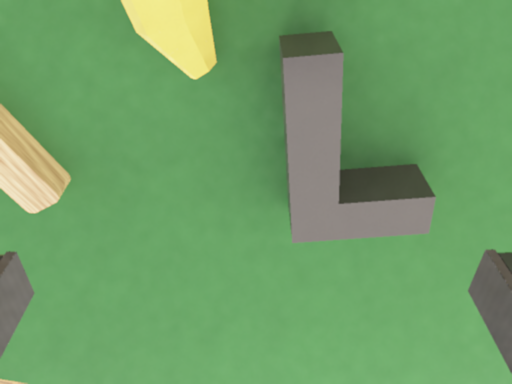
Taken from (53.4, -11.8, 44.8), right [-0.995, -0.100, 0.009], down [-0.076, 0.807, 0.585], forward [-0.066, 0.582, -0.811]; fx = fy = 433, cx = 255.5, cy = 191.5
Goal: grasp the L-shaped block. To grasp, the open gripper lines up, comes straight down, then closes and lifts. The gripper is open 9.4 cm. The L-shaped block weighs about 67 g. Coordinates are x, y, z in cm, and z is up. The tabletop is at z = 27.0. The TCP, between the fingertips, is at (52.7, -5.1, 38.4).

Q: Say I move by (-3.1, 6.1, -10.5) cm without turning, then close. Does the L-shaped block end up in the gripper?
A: No

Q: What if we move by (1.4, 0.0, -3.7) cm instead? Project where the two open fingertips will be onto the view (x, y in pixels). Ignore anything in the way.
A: (31, 169) and (370, 168)

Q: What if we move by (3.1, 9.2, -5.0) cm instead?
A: (46, 332) and (269, 331)

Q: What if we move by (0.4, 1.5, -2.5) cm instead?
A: (59, 242) and (401, 241)

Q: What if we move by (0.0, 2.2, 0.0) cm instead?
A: (45, 335) and (439, 332)

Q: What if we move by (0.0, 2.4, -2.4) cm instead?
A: (79, 270) and (407, 268)

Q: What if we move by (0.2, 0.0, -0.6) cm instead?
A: (28, 250) and (454, 249)

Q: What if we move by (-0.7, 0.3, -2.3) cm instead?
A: (95, 213) and (459, 212)
